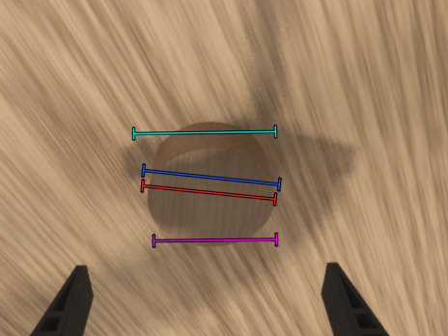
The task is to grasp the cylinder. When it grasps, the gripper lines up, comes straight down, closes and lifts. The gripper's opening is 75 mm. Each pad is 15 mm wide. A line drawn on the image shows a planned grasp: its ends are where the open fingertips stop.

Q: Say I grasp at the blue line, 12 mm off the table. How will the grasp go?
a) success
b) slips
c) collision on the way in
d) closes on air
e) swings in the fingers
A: a
